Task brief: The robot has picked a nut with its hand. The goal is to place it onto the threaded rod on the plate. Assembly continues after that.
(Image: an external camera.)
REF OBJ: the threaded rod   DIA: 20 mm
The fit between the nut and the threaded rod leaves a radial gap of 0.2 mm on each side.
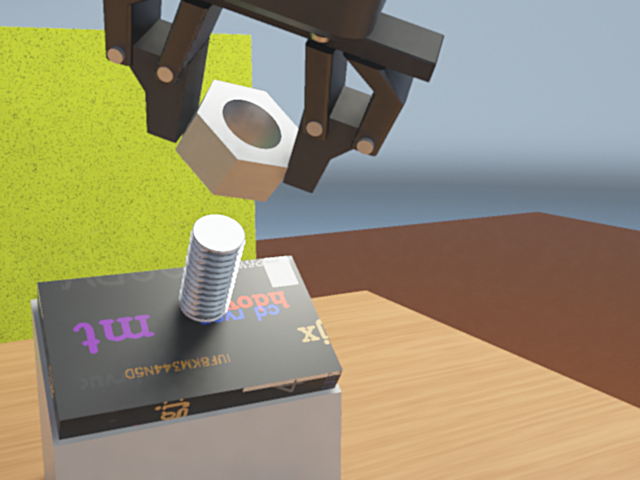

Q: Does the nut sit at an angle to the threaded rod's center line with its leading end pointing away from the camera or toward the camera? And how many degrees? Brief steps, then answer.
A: Leading end at (227, 159)
10 mm back along its center line: (242, 138)
If it were straight, that would be at (233, 134)
The difference has a component of 0.9 px toward the camera
At about 1.93 px/mm, that's 0.9 / 1.93 = 0.5 mm
Its tail end leans asin(0.5 / 10) = 3° that way, so its leading end points away from the camera
Answer: Away, 3 degrees

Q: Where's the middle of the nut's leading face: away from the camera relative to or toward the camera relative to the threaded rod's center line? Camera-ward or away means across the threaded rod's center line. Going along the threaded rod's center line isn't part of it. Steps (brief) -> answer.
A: Leading end at (227, 159), threaded rod at (219, 232)
Gap along the axis ≈ 42.3 mm
Pushed straight on, it lands at (208, 251)
Its miss has a component of 20.4 px toward the camera
Scale that way ≈ 1.94 px/mm
Offset = 20.4 / 1.94 = 10.5 mm
Answer: Toward

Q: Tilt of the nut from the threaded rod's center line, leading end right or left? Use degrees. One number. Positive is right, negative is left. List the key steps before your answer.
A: Leading end at (227, 159)
10 mm back along its center line: (242, 138)
If it were straight, that would be at (233, 134)
The difference has a component of 9.5 px right
At about 3.26 px/mm, that's 9.5 / 3.26 = 2.9 mm
Its tail end leans asin(2.9 / 10) = 17° that way, so its leading end points left
Answer: -17
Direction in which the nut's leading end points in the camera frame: [-0.52, 0.58, 0.63]
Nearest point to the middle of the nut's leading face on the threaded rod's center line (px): (239, 141)
